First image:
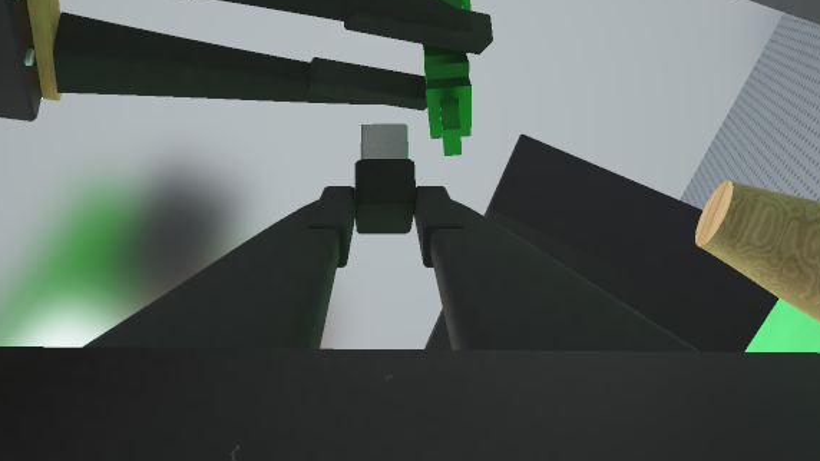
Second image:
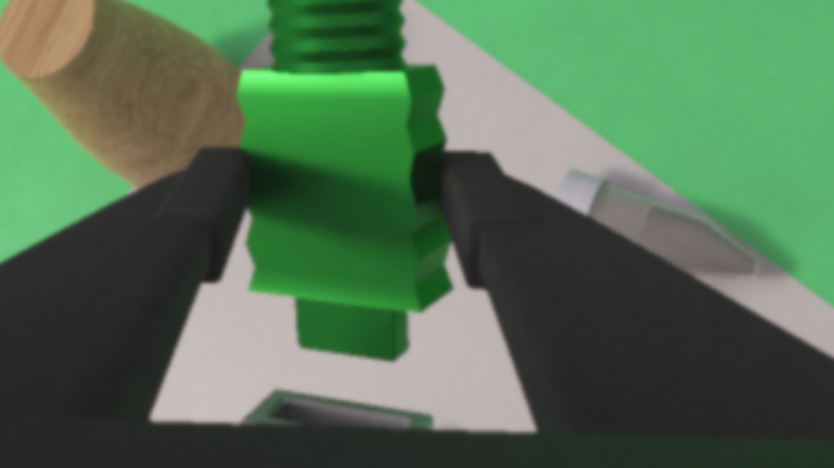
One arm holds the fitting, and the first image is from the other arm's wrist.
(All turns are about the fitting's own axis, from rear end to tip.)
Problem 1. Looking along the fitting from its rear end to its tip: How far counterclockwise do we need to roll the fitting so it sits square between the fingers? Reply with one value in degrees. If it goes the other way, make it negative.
28

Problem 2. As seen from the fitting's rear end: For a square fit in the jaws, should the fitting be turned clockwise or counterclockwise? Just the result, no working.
Counterclockwise

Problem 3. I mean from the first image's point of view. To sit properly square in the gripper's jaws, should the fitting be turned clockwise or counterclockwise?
Clockwise

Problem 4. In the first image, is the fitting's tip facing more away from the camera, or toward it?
Toward
